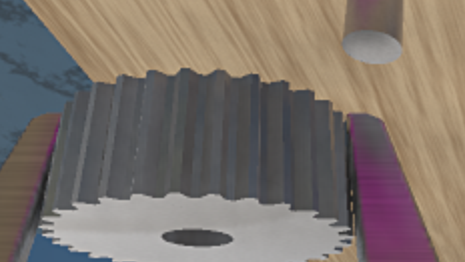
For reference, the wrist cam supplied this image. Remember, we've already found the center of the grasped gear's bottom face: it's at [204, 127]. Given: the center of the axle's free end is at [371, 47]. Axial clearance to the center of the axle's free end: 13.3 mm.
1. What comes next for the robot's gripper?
Tilt the grasped gear's rear end 10° to the left and 6° toward the viewer, pivoting on its leading end. Move the grasped gear 24.1 mm to the right and 10.7 mm toward the viewer. Then push it straight on.

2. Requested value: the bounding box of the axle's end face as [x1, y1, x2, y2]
[341, 30, 402, 64]

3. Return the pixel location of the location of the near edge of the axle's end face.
[376, 31]

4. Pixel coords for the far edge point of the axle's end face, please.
[367, 63]

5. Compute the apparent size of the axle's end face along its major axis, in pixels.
61 px

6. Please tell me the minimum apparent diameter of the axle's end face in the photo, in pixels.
33 px

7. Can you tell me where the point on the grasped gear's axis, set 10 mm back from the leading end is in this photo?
[200, 196]

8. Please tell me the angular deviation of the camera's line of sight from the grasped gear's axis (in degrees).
71°

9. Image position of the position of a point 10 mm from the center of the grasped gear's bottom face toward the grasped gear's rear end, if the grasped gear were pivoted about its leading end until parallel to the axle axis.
[188, 192]

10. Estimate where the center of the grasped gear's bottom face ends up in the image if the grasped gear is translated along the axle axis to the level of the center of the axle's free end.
[223, 52]
